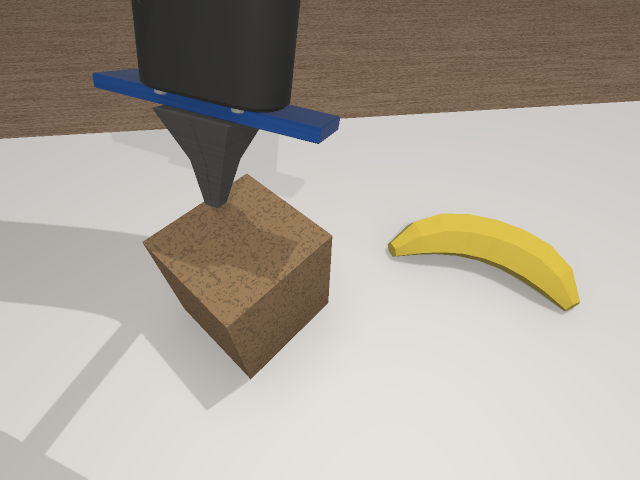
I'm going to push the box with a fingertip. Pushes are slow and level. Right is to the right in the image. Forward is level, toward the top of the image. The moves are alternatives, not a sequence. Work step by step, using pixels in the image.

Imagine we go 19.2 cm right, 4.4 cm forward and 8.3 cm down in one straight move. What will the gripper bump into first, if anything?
Path of the gripper's tip: (216, 204) to (510, 238)
Height above the table: 10.3 cm to 2.0 cm
After 18.7 cm, a finger hits the banana at (489, 234).
Answer: The banana

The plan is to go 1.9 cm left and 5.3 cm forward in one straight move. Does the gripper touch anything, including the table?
Path of the gripper's tip: (216, 204) to (199, 134)
Height above the table: 10.3 cm to 10.3 cm
Nothing is in the way.
Answer: No.
